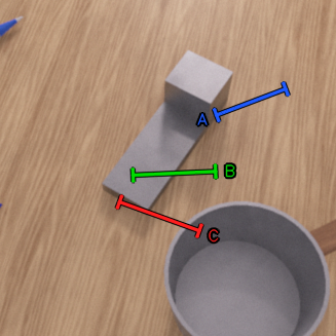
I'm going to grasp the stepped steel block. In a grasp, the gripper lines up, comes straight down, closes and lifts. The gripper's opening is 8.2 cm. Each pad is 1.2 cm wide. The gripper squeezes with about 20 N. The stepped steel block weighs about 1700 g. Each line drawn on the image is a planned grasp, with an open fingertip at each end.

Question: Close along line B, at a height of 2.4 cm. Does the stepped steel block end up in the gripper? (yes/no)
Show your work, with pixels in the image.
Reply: Open fingertips: (133, 175) and (215, 171)
Way in: clear.
Between the pads: nothing. They close 1.0 cm short of it.
Answer: no
